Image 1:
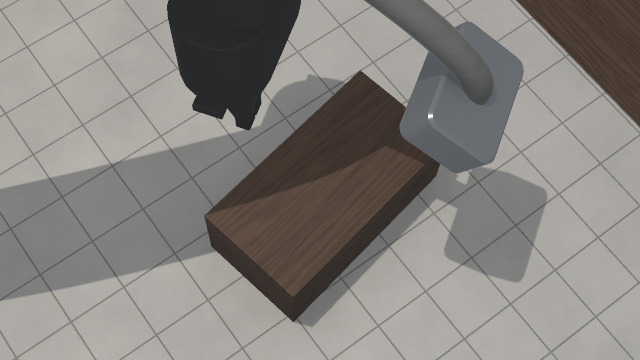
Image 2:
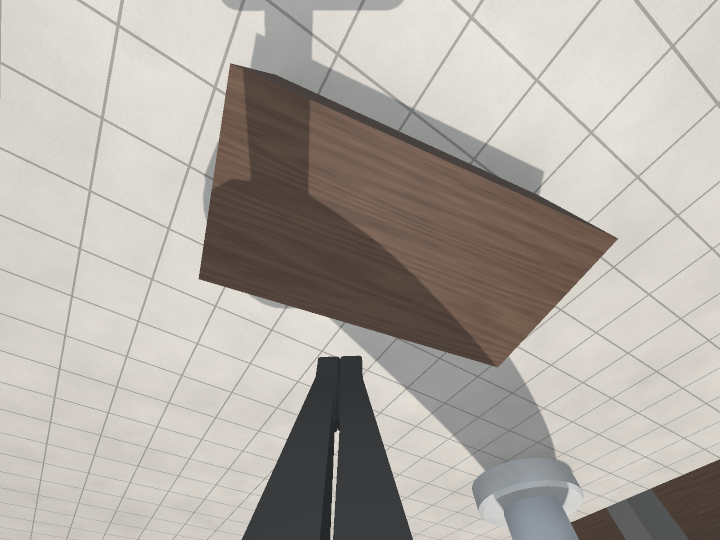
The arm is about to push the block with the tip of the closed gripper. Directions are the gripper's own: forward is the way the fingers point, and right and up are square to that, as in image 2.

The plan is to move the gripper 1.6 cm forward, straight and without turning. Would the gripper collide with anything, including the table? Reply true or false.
false

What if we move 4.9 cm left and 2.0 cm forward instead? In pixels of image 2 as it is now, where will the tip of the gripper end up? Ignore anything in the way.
[243, 334]
